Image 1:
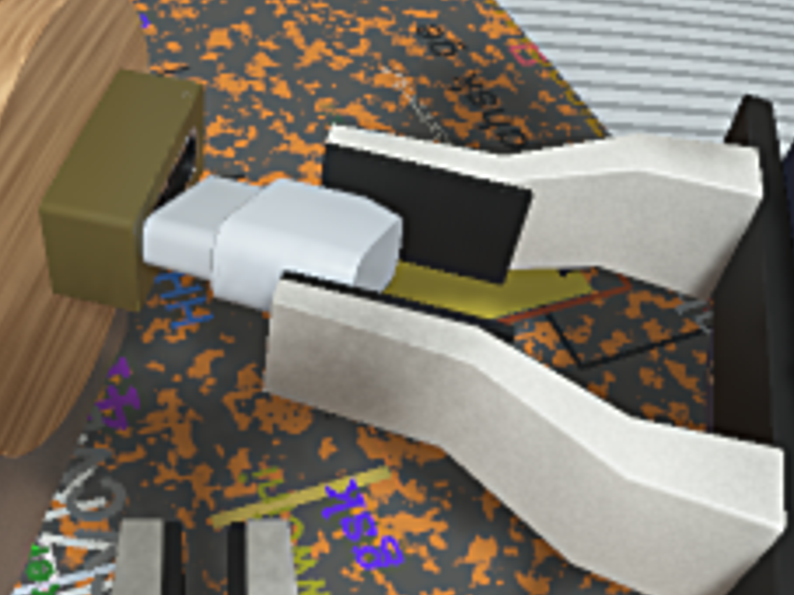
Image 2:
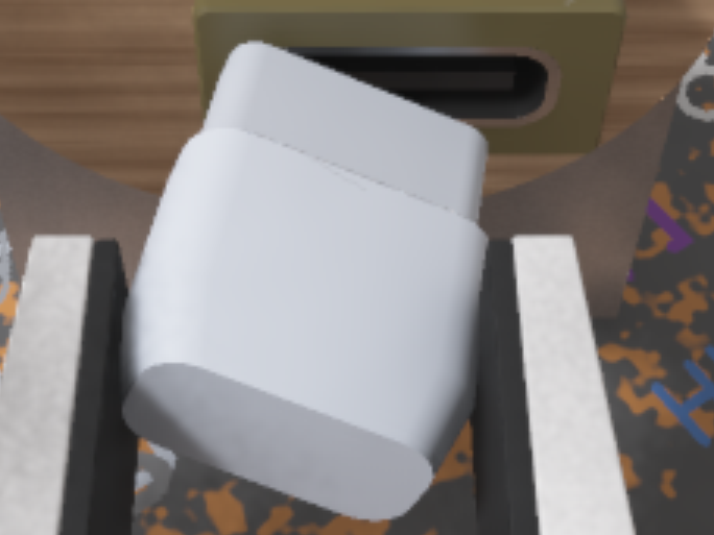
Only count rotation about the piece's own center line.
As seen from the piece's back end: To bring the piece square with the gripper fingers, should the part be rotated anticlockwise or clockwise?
anticlockwise
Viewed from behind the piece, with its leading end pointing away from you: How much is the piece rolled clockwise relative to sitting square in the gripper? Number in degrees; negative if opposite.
20.9
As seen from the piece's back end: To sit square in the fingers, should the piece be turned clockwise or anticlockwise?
anticlockwise
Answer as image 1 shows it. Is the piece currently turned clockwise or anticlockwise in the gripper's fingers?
clockwise
